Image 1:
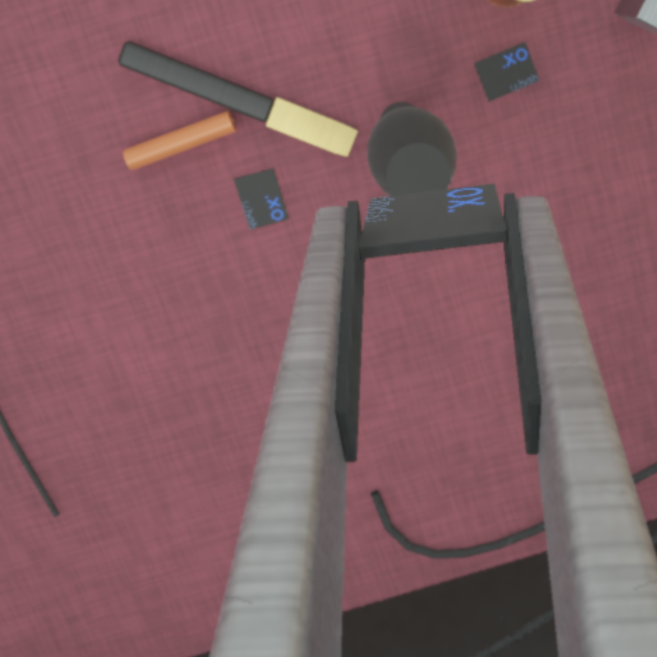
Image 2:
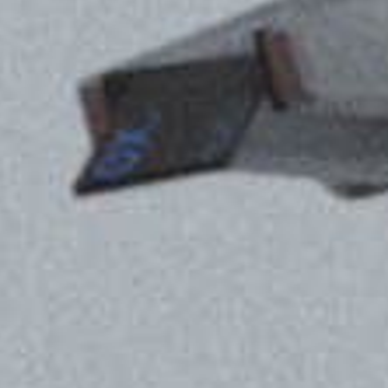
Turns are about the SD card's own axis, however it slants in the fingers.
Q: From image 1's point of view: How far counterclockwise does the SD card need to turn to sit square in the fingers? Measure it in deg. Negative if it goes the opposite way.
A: -4
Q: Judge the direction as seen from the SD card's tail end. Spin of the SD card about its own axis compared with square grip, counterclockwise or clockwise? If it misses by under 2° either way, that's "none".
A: counterclockwise
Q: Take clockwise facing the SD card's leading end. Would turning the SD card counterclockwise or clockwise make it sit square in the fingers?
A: counterclockwise
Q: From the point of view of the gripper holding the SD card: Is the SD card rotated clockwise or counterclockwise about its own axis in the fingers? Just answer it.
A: counterclockwise
